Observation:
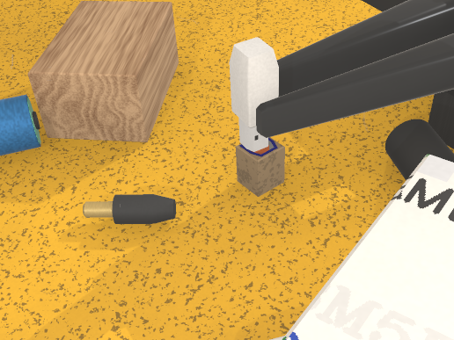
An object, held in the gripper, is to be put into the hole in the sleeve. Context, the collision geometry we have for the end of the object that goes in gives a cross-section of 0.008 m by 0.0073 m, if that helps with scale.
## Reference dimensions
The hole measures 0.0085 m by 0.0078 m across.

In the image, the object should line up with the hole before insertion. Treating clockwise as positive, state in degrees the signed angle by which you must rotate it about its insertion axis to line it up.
-9.4°
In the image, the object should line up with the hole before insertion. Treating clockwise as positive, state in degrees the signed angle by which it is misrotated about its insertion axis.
+9.4°
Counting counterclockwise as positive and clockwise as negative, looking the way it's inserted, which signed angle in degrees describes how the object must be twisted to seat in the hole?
9.4°
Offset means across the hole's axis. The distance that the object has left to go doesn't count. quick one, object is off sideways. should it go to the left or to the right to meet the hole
to the right
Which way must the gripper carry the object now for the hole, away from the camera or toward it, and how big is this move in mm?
Away from the camera, 4 mm.
